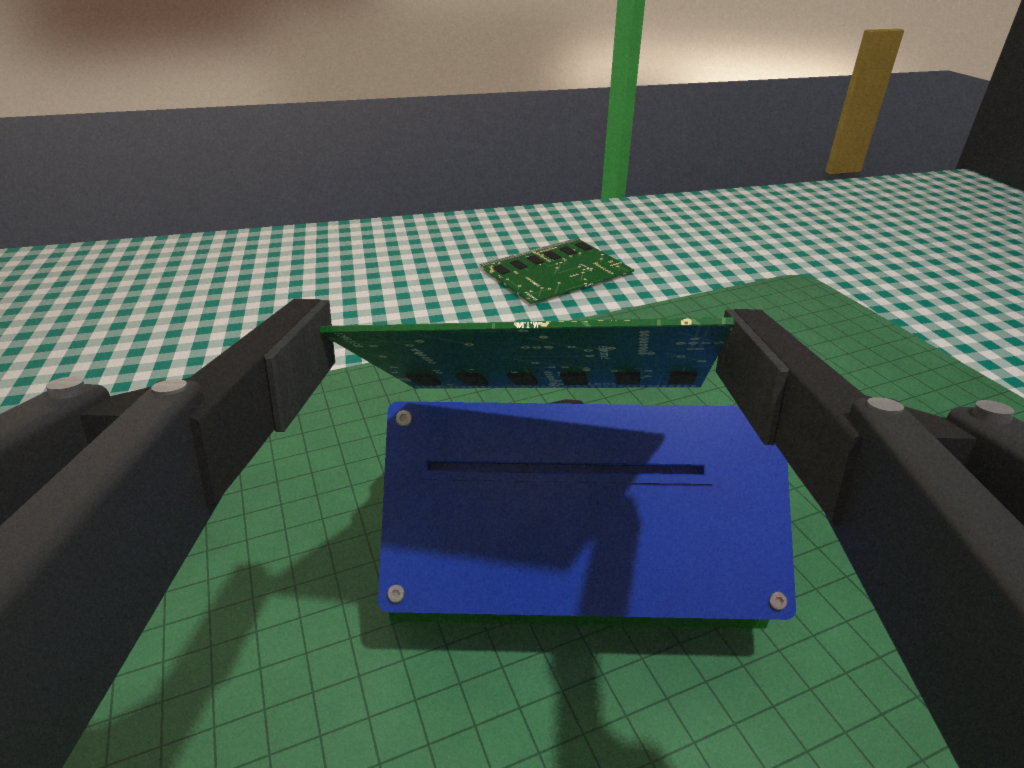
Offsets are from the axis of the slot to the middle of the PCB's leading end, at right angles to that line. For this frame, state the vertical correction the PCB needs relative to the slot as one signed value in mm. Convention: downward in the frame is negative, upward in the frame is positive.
-23.3 mm
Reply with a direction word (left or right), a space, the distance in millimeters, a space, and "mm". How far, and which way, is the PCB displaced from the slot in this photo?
left 4.6 mm
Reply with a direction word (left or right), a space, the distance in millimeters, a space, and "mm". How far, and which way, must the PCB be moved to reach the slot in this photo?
right 4.6 mm
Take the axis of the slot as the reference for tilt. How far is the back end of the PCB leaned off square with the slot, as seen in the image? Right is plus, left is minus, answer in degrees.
-9°
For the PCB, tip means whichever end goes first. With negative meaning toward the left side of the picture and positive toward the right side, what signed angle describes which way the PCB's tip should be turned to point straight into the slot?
-9°
